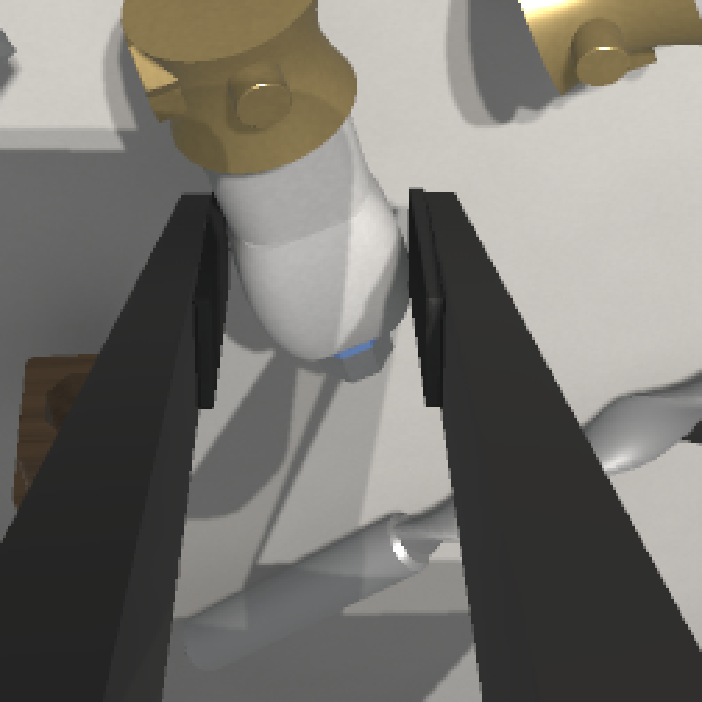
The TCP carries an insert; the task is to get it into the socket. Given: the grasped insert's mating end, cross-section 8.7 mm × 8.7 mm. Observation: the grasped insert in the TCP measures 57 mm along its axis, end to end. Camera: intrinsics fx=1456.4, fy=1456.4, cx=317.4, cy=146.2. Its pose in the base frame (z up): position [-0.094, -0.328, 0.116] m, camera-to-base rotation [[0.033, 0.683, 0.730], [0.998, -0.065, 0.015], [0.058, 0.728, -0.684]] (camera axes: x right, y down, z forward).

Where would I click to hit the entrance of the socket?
(82, 404)
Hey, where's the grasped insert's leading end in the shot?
(355, 350)
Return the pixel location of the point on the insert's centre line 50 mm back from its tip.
(242, 49)
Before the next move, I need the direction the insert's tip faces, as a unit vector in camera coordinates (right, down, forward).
[0.23, 0.66, 0.71]
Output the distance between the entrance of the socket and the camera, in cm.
18.1 cm
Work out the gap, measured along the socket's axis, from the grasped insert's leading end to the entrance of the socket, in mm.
8.1 mm
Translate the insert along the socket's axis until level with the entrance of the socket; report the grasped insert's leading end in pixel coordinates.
(354, 389)
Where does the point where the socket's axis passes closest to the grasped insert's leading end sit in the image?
(74, 366)
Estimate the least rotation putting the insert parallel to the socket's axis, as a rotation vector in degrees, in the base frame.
[0, 1, -13]
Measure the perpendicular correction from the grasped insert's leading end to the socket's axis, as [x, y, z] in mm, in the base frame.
[-0.9, -33.0, 0.1]
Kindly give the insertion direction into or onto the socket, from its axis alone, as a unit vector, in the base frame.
[1.00, -0.03, 0.00]
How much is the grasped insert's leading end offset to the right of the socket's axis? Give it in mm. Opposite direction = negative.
+32.9
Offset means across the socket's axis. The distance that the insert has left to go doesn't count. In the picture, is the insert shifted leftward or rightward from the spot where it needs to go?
It's shifted rightward.
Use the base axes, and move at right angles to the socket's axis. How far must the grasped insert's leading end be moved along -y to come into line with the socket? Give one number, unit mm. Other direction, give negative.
+33.0
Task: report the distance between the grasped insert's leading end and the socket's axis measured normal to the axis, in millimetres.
33.0 mm
